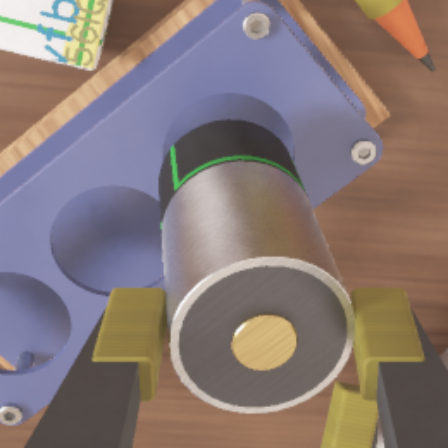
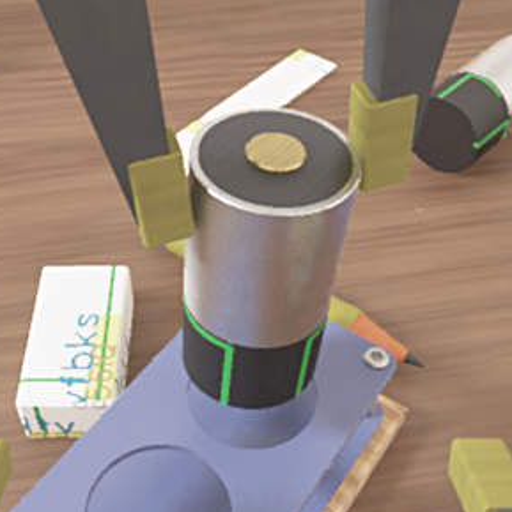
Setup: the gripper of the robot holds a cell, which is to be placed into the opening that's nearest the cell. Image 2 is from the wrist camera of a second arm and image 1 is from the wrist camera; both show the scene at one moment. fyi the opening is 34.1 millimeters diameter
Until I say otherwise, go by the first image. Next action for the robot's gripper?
Tilt the cell's back end 4° left, pivoting on its tip. Shift the cell 1 mm right. Then guide it straight in.

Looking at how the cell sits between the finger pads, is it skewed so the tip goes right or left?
Left

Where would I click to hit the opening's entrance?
(229, 154)

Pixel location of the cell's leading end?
(227, 182)

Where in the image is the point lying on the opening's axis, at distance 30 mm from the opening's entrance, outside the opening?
(233, 210)

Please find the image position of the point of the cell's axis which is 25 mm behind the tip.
(239, 234)

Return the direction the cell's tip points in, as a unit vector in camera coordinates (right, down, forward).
[-0.14, -0.38, 0.91]

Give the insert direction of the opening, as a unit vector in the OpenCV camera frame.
[-0.07, -0.38, 0.92]

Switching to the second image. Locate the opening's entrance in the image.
(252, 392)

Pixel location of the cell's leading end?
(249, 354)

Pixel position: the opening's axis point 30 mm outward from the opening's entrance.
(254, 318)

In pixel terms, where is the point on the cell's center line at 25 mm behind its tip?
(258, 284)

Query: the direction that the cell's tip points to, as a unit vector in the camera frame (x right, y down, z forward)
[-0.06, 0.69, 0.72]

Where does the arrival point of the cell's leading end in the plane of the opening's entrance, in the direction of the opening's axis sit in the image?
(248, 392)

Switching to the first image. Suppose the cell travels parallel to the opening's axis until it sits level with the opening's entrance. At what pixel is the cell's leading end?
(225, 154)
